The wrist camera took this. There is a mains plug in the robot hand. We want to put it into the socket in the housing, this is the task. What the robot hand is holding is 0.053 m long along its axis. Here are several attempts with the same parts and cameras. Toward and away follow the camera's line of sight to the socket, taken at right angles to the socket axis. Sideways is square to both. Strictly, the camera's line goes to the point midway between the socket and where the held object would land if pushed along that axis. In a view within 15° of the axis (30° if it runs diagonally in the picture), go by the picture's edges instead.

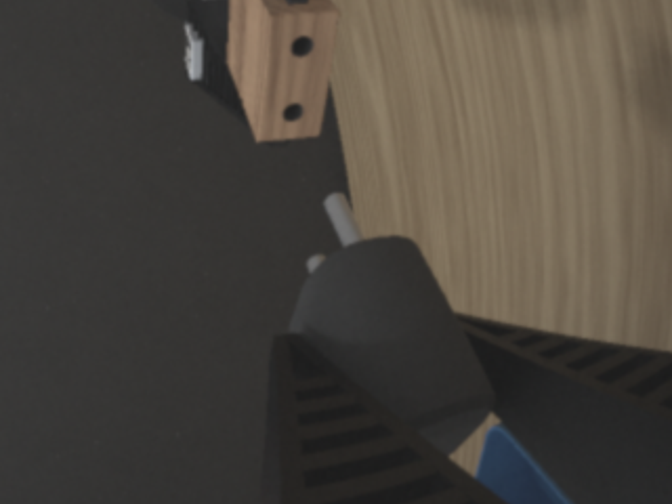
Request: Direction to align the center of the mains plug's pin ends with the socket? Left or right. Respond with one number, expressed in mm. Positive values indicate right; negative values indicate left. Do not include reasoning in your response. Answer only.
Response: 8.5
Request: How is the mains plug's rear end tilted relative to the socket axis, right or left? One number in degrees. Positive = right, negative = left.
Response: 2
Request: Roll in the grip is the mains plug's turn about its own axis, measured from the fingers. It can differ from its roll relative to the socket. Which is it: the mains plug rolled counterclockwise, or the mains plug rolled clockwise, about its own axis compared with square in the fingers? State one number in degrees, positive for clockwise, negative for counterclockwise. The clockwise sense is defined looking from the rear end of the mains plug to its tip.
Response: -7
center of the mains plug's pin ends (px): (324, 231)
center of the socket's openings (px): (297, 80)

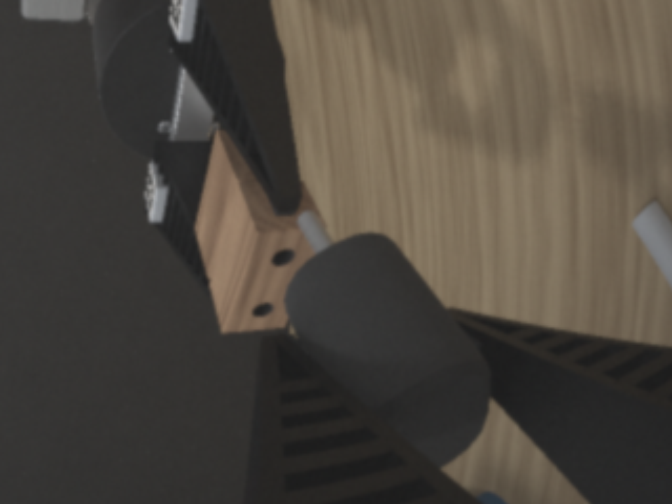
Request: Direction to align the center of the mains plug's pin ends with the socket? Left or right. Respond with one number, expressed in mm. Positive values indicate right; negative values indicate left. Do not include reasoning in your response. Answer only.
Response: -12.5
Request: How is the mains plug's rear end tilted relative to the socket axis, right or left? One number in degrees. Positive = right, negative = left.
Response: 4
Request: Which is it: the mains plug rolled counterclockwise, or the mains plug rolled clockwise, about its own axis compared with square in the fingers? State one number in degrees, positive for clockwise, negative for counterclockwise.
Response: -30
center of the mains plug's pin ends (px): (316, 248)
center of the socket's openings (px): (272, 285)

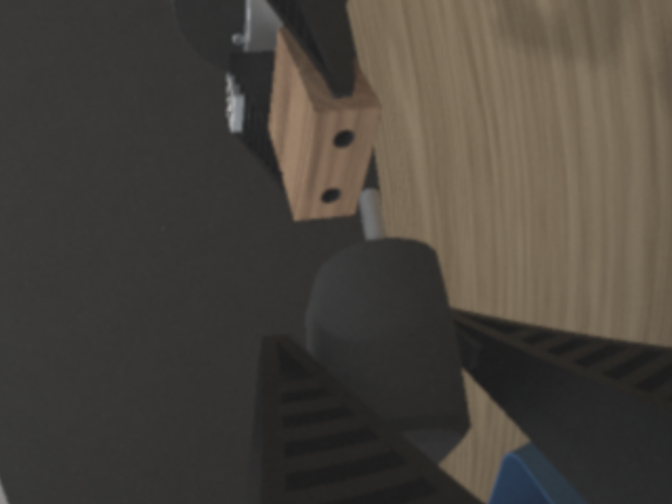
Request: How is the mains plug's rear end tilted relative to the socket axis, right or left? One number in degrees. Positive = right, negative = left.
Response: -8
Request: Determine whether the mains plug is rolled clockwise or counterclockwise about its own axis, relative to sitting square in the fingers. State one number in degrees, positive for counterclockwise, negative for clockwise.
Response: 11
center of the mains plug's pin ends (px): (360, 225)
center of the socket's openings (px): (337, 168)

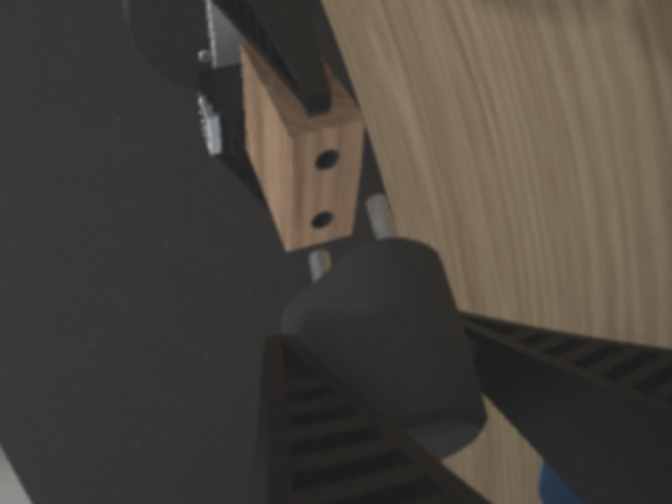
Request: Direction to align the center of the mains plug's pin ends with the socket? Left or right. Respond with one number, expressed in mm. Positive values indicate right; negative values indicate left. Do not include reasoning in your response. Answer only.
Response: -0.6
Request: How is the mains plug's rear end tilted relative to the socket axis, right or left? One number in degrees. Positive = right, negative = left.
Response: -9
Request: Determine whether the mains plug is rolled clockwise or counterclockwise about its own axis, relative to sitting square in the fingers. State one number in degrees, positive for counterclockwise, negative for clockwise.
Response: -22
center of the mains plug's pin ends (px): (346, 228)
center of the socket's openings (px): (325, 191)
